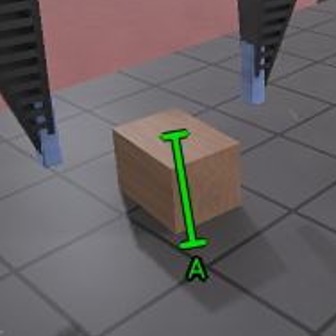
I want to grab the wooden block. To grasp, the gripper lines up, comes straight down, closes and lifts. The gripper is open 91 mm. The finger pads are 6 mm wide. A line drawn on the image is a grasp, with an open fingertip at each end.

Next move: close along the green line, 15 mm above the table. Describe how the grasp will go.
It's held firmly, and lifts cleanly.
